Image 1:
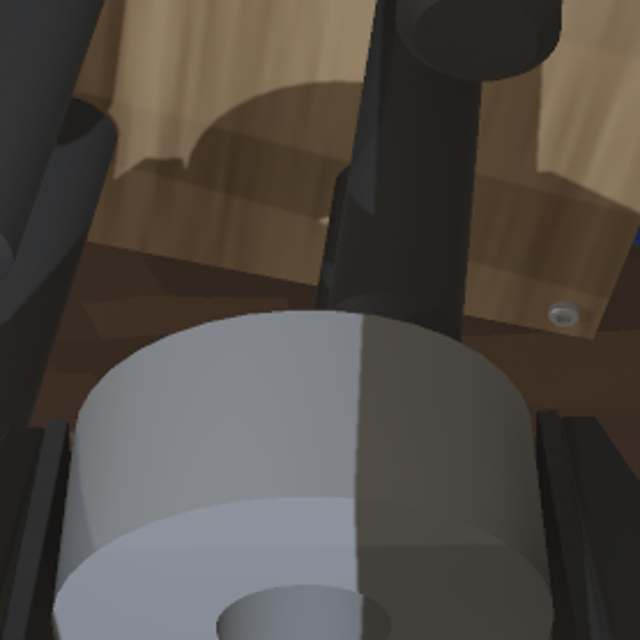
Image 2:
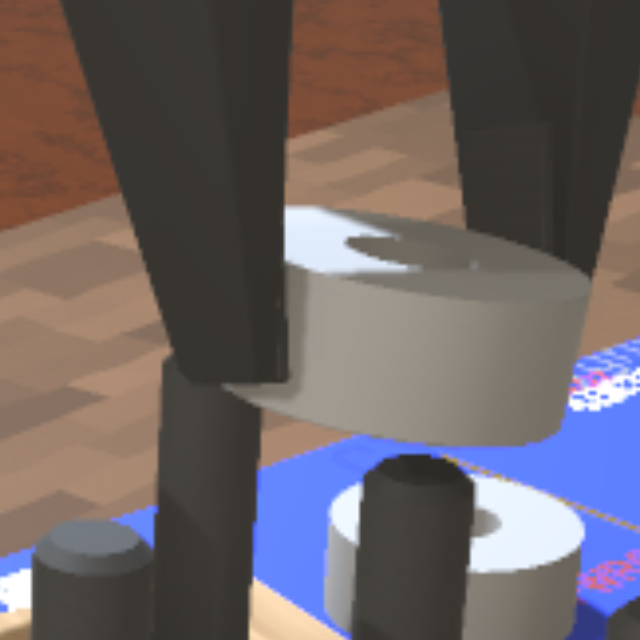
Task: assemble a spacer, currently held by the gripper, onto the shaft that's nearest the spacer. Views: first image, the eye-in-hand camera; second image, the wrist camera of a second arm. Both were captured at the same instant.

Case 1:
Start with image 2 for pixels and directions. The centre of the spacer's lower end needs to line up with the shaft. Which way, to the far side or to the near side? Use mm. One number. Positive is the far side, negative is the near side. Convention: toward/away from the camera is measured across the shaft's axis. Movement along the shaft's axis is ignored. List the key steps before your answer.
Image 2: leading end at (381, 392), shaft at (420, 469)
Image 1: leading end at (304, 443), shaft at (390, 350)
Let g be the gap along the axis, d the offset away from image 2's camera, and s the offset to the right in image 2
s ≈ -5.0 mm
In image 2 it looks 8.1 mm out along the axis: 0.93 g + 0.37 d = 8.1
In image 1 it looks 8.6 mm out along the axis: 0.84 g - 0.4 d + 0.37 s = 8.6
Solving: g = 10.4 mm, d = -4.3 mm
Answer: 4.3
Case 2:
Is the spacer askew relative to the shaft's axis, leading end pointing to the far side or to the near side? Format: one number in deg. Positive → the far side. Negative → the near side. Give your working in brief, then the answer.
Leading end at (381, 392)
10 mm back along its center line: (398, 304)
If it were straight, that would be at (388, 305)
The difference has a component of 3.0 px to the far side
At about 2.91 px/mm, that's 3.0 / 2.91 = 1.0 mm
Its rear end leans asin(1.0 / 10) = 6° that way, so its leading end points to the near side
Answer: -6
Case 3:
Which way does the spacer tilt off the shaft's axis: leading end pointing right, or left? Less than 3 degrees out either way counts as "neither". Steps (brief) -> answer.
Leading end at (381, 392)
10 mm back along its center line: (398, 304)
If it were straight, that would be at (388, 305)
The difference has a component of 9.5 px right
At about 9.23 px/mm, that's 9.5 / 9.23 = 1.0 mm
Its rear end leans asin(1.0 / 10) = 6° that way, so its leading end points left
Answer: left
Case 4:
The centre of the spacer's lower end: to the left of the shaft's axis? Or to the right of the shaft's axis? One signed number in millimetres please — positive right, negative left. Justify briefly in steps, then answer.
Leading end at (381, 392), shaft at (420, 469)
Gap along the axis ≈ 10.5 mm
Pushed straight on, it lands at (374, 480)
Its miss has a component of 44.7 px left
Scale that way ≈ 8.95 px/mm
Offset = 44.7 / 8.95 = 5.0 mm
Answer: -5.0
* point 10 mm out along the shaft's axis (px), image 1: (378, 450)
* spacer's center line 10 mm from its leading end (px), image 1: (304, 556)
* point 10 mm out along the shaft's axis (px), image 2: (427, 386)
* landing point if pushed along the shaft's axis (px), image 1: (321, 338)
